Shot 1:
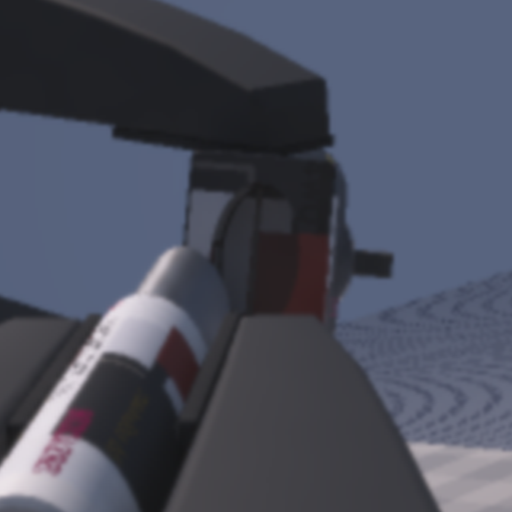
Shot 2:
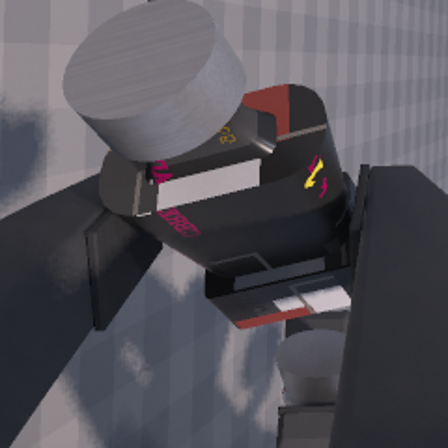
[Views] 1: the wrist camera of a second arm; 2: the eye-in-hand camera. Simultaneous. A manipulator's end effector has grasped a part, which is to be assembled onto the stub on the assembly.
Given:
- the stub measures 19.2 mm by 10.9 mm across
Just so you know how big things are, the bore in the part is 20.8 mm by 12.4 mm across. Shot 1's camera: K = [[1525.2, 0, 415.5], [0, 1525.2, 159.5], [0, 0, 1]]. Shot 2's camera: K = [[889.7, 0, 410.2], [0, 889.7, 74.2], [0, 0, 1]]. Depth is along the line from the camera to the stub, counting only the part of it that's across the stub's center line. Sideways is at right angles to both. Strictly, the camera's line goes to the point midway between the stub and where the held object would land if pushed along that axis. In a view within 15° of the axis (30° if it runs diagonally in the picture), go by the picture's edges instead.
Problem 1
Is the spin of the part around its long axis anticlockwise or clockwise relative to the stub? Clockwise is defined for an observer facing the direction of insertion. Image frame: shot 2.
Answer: Anticlockwise
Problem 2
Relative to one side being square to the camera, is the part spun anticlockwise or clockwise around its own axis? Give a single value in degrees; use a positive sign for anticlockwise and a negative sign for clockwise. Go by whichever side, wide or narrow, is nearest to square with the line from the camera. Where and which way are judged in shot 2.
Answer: -31
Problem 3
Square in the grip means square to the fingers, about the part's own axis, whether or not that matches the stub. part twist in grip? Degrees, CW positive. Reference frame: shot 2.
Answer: -5°
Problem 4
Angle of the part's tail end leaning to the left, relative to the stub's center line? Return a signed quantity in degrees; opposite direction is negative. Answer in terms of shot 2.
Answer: 14
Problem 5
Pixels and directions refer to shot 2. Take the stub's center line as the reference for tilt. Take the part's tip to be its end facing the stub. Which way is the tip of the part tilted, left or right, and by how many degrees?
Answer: Right, 14 degrees
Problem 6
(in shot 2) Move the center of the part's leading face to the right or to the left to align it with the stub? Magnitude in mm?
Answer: Left, 1.3 mm
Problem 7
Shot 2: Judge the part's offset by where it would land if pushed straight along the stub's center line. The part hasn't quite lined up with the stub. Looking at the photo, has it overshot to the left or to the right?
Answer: It has overshot to the right.
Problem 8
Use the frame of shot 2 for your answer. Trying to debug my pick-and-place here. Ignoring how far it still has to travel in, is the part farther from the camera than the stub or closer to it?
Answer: Farther
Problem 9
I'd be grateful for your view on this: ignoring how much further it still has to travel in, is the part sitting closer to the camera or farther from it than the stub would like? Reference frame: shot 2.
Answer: farther
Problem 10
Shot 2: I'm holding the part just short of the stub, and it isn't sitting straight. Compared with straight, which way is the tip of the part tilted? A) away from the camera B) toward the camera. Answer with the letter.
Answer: B
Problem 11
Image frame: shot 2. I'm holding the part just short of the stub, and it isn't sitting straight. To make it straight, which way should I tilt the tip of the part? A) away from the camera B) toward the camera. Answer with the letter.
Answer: A
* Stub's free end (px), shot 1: [186, 325]
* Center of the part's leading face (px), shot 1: [254, 257]
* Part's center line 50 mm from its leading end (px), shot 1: [288, 257]
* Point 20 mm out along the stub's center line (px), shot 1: [209, 280]
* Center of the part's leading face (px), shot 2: [305, 267]
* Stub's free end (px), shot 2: [318, 353]
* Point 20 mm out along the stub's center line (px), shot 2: [309, 315]
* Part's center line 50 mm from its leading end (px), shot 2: [191, 123]
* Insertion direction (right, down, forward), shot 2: [0.01, 0.63, 0.78]
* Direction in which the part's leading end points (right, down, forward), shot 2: [0.26, 0.61, 0.75]
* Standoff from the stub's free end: 31.3 mm
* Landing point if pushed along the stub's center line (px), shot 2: [319, 332]
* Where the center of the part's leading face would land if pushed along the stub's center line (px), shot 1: [226, 324]
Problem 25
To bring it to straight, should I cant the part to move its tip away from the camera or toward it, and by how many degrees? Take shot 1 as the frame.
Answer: Tip away from the camera, 13°
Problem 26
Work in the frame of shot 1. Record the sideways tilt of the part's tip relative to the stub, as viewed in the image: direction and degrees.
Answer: Left, 7°
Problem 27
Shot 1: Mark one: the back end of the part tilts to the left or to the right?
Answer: right
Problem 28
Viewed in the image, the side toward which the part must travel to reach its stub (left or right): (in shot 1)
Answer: Left
